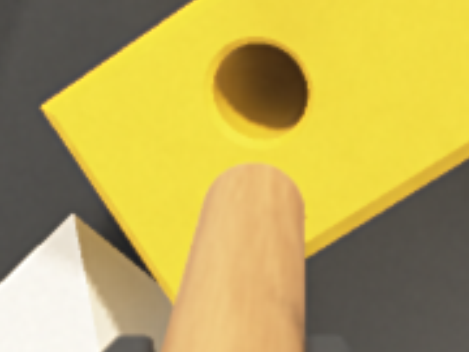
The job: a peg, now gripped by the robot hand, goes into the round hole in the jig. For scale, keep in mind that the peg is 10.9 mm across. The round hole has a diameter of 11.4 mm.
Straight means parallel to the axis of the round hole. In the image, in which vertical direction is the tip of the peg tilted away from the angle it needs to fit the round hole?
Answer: Down

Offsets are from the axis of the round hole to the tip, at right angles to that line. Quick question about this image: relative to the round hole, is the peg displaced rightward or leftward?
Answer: It's displaced rightward.

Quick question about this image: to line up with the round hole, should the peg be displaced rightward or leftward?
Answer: It should be displaced leftward.

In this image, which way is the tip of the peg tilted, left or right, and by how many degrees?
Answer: Left, 14 degrees

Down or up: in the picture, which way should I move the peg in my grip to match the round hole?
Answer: up
